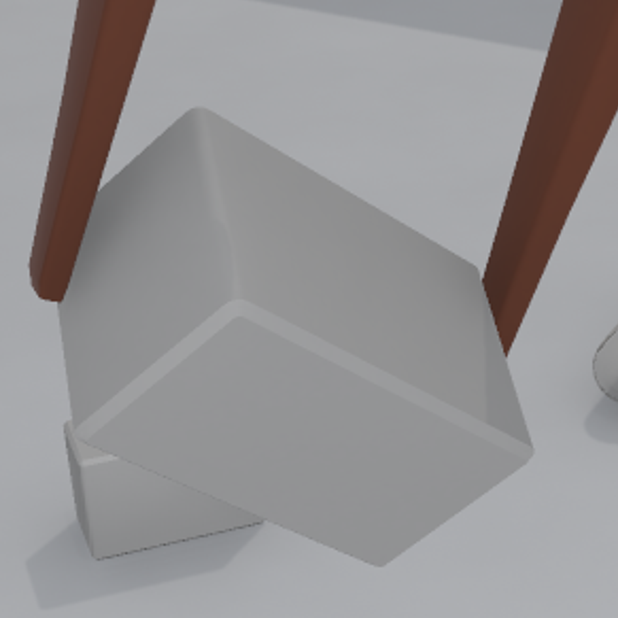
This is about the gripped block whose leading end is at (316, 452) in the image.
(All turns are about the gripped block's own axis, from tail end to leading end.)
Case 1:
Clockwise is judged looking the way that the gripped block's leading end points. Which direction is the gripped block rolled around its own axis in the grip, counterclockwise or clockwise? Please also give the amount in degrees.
20 degrees counterclockwise
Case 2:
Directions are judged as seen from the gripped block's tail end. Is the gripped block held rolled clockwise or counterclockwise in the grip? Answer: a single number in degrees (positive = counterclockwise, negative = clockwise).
+20
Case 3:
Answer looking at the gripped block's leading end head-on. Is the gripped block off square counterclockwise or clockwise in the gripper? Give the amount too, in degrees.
20 degrees clockwise
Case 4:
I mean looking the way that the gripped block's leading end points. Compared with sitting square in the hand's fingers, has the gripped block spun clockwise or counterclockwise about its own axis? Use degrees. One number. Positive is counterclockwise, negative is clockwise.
+20
